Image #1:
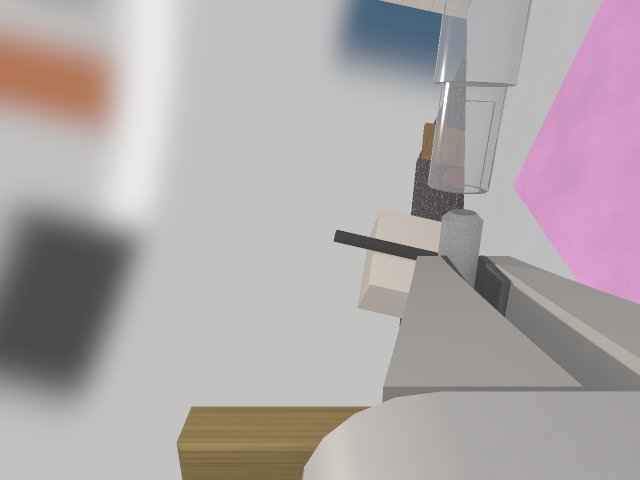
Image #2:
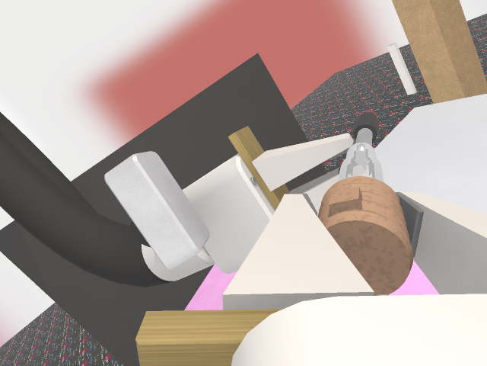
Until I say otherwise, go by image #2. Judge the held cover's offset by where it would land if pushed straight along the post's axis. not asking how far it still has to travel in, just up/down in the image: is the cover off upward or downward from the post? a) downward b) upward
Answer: b
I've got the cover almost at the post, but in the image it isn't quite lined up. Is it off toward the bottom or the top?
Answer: top
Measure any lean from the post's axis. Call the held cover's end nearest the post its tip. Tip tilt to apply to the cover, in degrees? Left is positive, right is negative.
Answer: -2°
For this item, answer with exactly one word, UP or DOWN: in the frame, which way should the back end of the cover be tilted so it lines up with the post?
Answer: UP
